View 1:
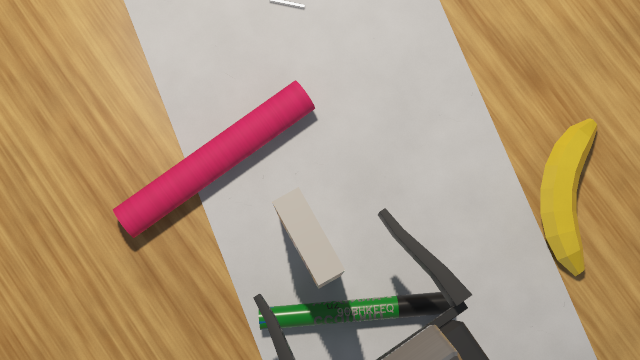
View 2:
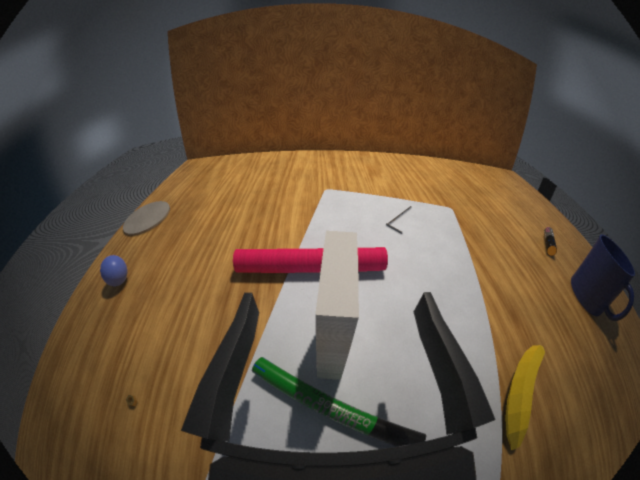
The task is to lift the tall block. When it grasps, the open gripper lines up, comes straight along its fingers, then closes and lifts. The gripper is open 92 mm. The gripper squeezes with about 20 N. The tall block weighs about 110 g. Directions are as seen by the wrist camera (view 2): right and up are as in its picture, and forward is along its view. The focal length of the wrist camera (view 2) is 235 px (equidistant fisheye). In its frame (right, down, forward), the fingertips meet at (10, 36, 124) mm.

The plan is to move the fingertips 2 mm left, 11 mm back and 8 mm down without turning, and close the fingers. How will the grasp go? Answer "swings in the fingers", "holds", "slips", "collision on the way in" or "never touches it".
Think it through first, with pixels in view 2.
Open fingertips: (247, 323) and (421, 322)
Their height above the table: 85 mm
Way in: clear.
The fingers overlap it by 5 mm from their tips.
Width at the pads: 18 mm
Once gripped, the pads press on it head-on.
Weight: about 110 g
Center of mass: (334, 317)
The pads can hold that.
Answer: holds

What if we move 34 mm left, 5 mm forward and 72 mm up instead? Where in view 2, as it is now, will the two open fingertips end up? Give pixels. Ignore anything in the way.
(205, 180) and (359, 177)

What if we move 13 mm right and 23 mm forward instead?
(284, 294) and (421, 293)
